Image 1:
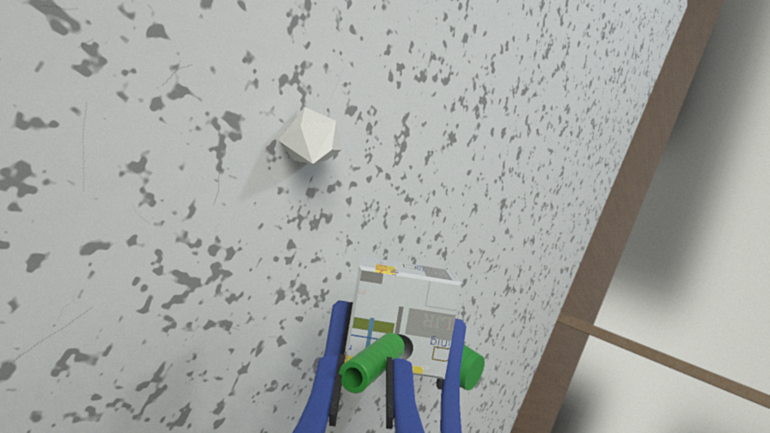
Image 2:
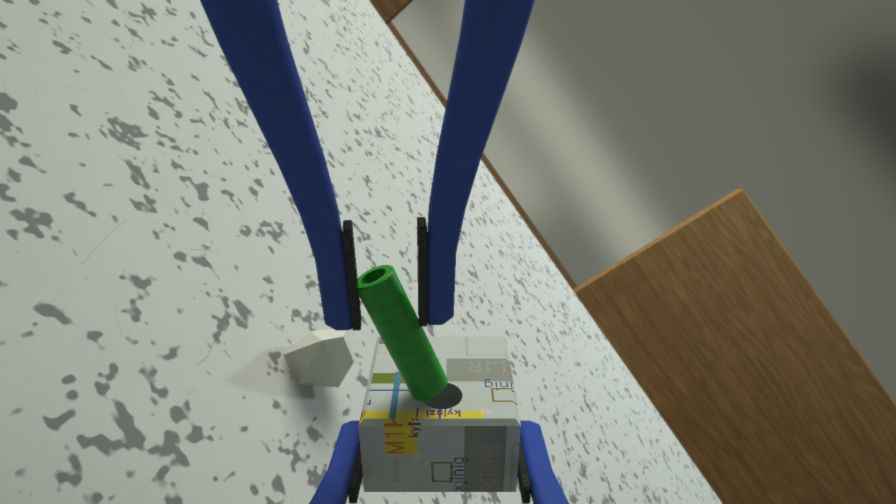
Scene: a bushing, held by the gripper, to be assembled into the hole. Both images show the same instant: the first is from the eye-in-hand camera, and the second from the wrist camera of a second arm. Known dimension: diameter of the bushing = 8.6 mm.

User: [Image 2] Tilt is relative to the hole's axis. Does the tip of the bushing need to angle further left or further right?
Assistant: Further left

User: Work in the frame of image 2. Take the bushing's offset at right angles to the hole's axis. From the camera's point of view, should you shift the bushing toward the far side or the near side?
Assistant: The near side

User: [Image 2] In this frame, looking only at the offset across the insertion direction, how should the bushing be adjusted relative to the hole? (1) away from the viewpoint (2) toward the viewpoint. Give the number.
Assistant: 2

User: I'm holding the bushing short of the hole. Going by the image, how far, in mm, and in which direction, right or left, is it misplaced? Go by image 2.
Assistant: 2.7 mm, left

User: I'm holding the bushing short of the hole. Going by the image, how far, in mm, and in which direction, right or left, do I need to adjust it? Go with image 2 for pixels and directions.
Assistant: 2.7 mm, right

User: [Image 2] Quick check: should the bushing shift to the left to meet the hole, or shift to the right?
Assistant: It should shift to the right.
